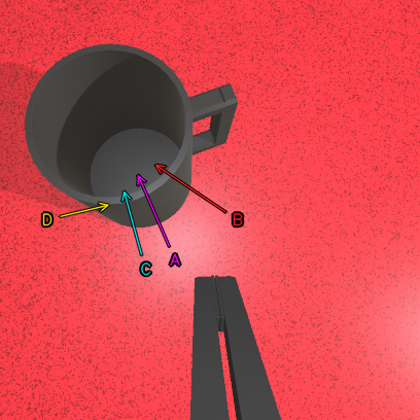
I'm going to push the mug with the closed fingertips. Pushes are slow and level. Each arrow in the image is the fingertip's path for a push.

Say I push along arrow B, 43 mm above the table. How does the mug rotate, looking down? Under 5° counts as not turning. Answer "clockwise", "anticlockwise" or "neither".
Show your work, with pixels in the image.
The push goes from (225, 211) to (156, 165).
In the image, it goes mostly left.
The center of mass is at (138, 156). Projected to the push's height, it's at (136, 152).
The push's line passes through the center of mass.
Pushing left, through the center of mass, slides it with almost no turn.
Answer: neither
